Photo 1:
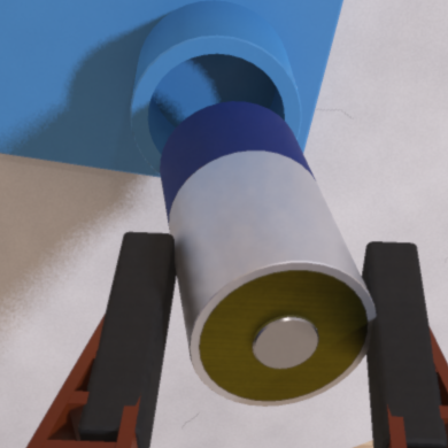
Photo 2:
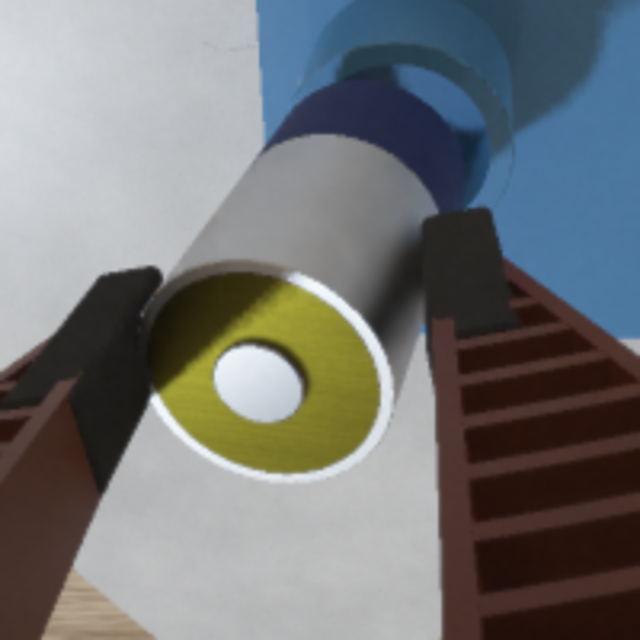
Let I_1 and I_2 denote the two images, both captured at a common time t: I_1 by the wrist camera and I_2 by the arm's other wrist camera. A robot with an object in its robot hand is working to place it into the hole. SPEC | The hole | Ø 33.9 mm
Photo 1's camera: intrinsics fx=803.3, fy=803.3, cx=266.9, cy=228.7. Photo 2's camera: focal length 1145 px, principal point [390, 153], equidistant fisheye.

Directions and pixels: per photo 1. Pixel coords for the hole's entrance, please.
[216, 119]
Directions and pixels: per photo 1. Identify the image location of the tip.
[230, 165]
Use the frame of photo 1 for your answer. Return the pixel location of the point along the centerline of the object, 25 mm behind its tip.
[248, 224]
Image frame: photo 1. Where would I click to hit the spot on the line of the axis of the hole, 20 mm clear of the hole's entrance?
[219, 155]
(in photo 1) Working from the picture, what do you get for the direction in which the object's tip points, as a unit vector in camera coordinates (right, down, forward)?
[-0.19, -0.56, 0.81]
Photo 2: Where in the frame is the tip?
[368, 172]
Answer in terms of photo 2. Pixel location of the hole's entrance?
[397, 151]
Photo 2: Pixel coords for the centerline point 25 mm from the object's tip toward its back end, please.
[332, 241]
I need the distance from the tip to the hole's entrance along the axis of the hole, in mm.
16.2
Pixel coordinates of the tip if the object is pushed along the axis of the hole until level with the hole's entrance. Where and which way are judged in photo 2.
[377, 131]
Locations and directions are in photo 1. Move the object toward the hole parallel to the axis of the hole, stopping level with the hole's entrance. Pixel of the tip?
[227, 136]
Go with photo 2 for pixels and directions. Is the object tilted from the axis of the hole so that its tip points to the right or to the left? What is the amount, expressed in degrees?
7° right
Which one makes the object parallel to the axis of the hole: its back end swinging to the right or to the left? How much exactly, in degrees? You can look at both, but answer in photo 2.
7° right
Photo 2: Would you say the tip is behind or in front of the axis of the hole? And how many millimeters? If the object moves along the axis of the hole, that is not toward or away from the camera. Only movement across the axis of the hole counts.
3.2 mm in front
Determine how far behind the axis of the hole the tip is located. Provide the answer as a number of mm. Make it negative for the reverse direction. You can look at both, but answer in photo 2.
-3.2
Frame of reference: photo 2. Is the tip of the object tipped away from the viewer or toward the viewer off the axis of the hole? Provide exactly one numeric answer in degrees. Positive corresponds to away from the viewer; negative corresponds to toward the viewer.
1
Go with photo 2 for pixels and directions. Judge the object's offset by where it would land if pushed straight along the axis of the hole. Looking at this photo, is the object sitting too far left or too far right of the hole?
It's sitting too far left.
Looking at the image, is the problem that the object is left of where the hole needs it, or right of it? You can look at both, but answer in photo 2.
It's left of it.
